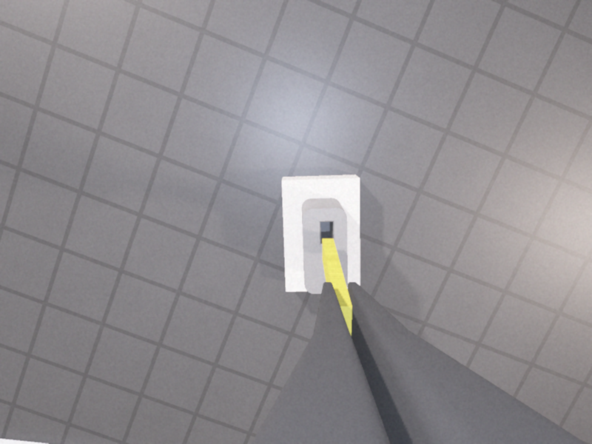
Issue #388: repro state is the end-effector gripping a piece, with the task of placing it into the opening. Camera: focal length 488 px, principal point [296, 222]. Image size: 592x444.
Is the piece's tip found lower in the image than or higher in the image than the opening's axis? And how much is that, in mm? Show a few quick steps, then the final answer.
Tip at [327, 248], opening at [327, 233]
Gap along the axis ≈ 4.7 mm
Pushed straight in, it lands at [327, 245]
Its miss has a component of 12.6 px down in the image
Scale that way ≈ 2.45 px/mm
Offset = 12.6 / 2.45 = 5.1 mm
Answer: 5.1 mm lower
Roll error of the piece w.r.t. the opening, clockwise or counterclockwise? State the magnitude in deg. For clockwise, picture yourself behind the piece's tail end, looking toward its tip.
2° clockwise
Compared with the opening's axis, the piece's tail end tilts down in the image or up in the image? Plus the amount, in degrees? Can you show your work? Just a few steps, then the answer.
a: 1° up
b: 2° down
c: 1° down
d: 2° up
Tip at [327, 248]
50 mm back along its center line: [338, 297]
If it were straight, that would be at [338, 291]
The difference has a component of 6.4 px down in the image
At about 3.29 px/mm, that's 6.4 / 3.29 = 1.9 mm
Its tail end leans asin(1.9 / 50) = 2° that way, so its tip points up in the image
Answer: b
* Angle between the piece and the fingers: 4°
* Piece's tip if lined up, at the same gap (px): [327, 235]
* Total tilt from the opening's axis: 2°
